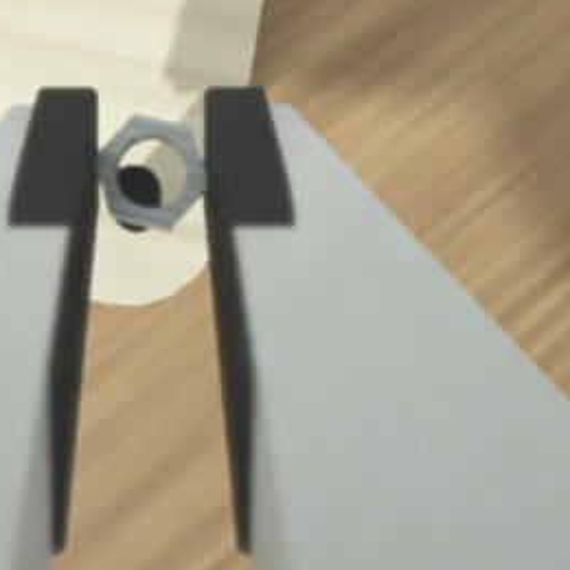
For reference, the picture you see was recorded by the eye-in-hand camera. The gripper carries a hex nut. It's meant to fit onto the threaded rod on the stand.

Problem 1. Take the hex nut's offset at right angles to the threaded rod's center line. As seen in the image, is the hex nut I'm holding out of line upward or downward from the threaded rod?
upward
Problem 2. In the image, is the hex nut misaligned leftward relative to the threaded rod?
No
